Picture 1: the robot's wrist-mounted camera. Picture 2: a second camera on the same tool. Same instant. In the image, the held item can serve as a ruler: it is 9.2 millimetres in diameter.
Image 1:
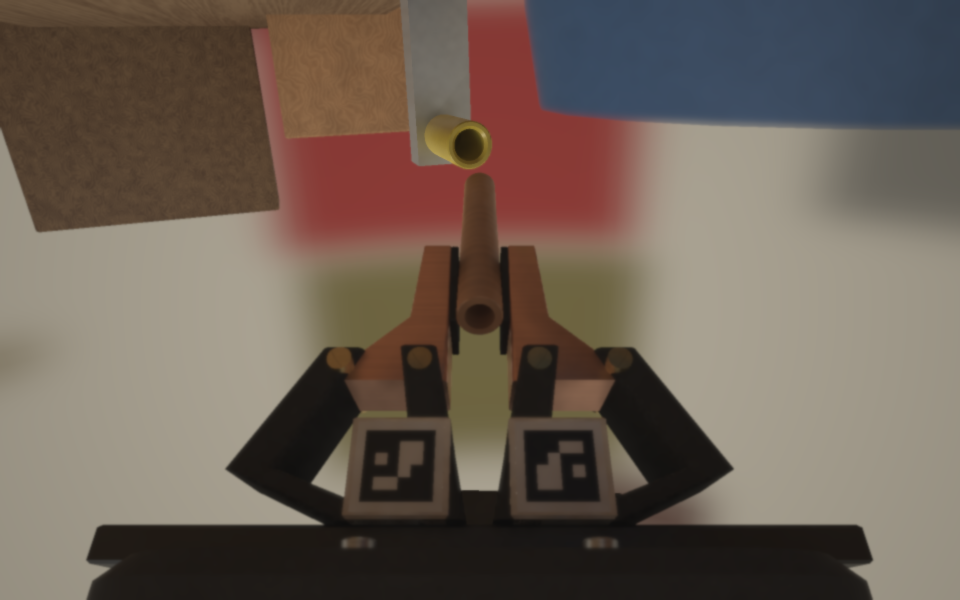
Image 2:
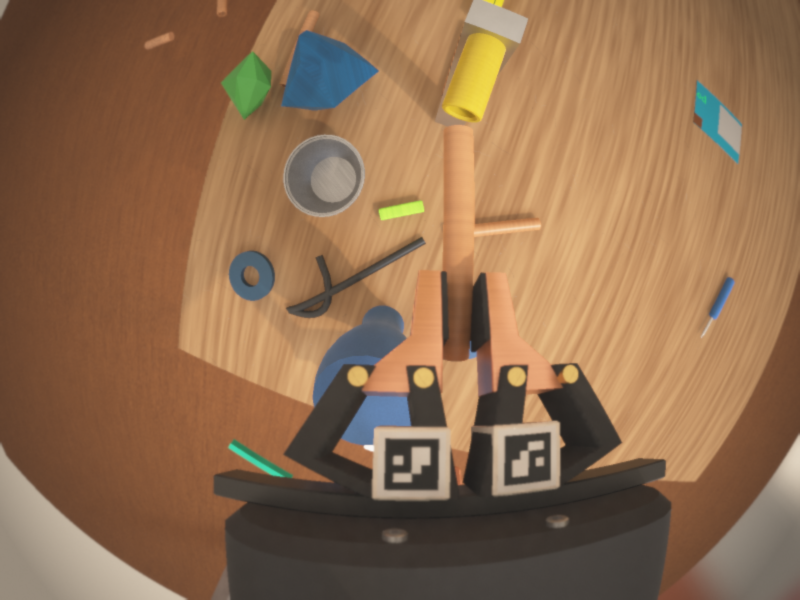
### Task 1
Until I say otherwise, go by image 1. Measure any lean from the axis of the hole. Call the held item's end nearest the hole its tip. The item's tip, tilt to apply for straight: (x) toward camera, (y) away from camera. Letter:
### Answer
x
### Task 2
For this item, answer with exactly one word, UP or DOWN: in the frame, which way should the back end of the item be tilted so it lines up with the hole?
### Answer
UP
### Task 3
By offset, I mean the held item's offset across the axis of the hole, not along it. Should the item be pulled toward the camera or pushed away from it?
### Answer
pulled
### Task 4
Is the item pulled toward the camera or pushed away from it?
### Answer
pushed
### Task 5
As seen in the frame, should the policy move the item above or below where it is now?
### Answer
Above
